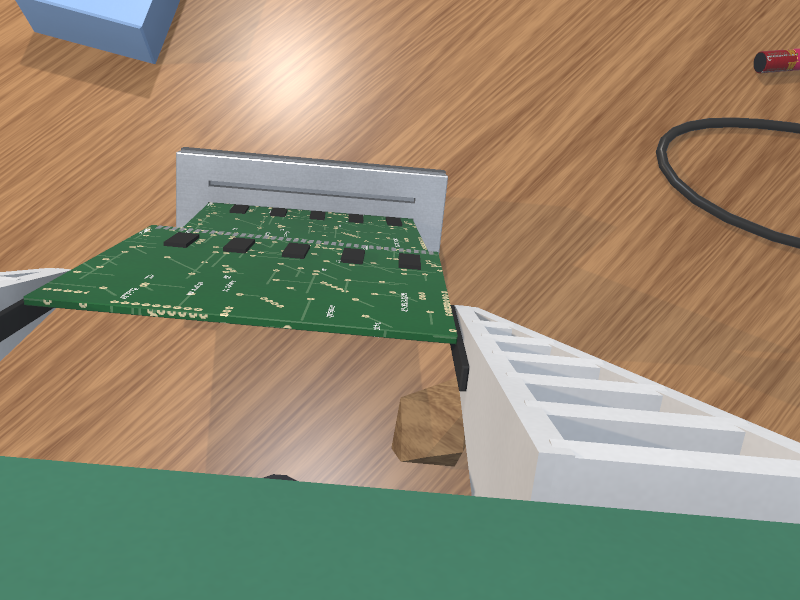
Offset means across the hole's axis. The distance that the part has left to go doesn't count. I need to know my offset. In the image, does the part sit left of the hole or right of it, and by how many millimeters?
Left of it, 1.6 mm
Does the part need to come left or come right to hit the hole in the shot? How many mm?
Right, 1.6 mm
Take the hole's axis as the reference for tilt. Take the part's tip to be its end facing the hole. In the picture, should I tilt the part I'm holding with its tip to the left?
Yes
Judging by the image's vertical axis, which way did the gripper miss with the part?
Down
